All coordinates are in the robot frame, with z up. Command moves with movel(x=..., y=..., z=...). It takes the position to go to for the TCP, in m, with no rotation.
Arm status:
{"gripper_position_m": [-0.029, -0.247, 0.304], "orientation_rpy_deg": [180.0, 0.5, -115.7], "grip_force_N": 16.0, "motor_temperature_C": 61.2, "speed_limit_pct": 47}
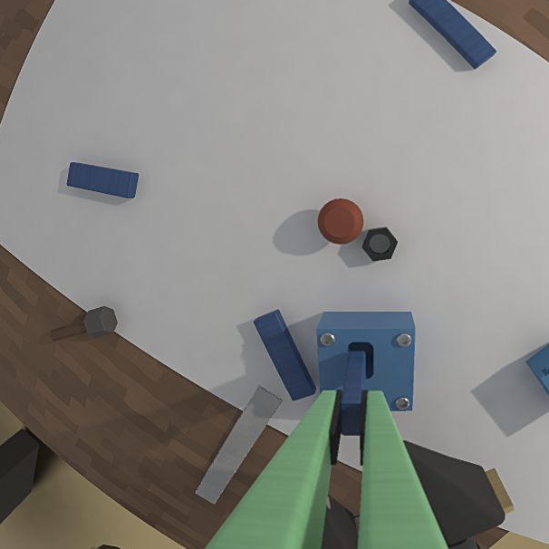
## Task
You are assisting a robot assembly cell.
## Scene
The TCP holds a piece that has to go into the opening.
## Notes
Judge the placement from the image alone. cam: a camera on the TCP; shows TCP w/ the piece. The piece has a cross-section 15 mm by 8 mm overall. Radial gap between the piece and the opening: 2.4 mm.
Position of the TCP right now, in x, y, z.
[-0.029, -0.247, 0.304]
